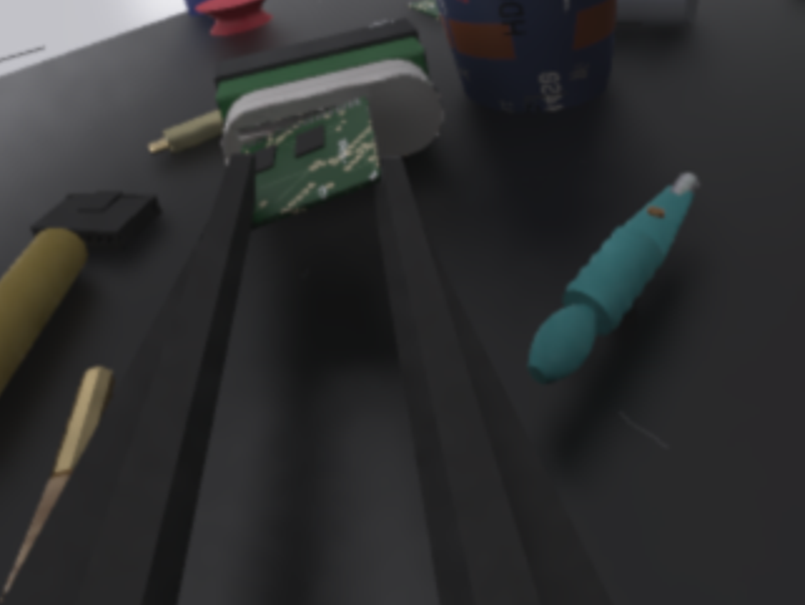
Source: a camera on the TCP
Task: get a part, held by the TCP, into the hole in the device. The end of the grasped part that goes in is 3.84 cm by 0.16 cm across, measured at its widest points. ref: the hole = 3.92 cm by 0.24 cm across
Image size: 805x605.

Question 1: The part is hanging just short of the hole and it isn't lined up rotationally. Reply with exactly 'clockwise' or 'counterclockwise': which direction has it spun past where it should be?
counterclockwise
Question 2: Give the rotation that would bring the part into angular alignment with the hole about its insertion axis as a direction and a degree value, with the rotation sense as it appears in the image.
clockwise 11 deg
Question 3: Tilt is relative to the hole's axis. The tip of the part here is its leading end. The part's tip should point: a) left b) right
a
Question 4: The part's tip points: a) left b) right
b
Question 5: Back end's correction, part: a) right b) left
a
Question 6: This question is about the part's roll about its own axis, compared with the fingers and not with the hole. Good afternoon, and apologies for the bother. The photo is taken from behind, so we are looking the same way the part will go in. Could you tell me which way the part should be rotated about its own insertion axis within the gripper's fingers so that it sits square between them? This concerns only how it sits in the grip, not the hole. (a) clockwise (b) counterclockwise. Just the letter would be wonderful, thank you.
a
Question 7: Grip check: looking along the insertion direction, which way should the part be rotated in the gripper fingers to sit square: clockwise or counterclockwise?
Clockwise
